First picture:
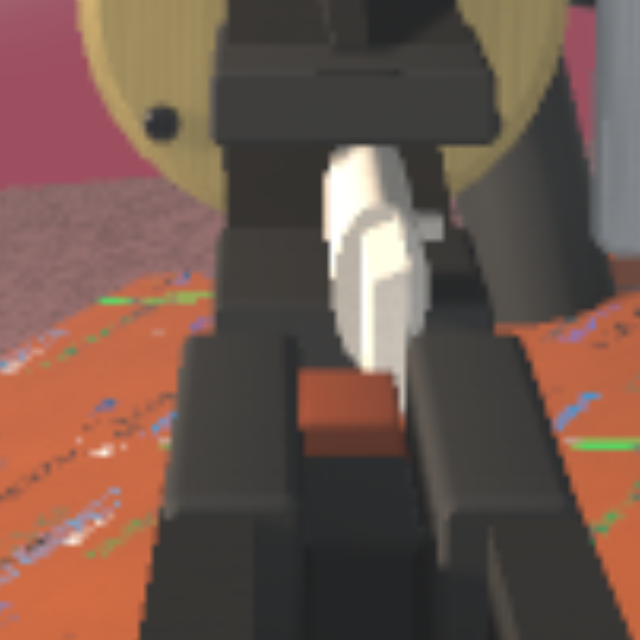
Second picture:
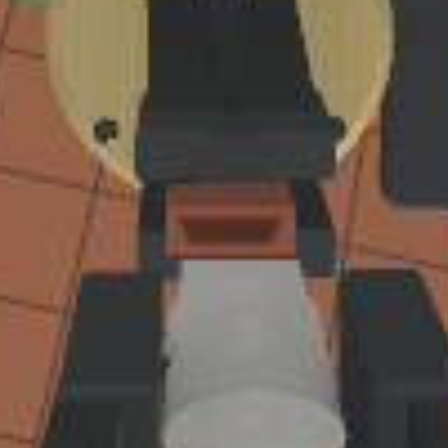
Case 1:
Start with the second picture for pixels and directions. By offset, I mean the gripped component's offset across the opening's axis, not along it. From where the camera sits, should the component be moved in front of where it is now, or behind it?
behind
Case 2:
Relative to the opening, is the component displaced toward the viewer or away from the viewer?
Toward the viewer
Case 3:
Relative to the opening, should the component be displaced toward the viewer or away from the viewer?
Away from the viewer
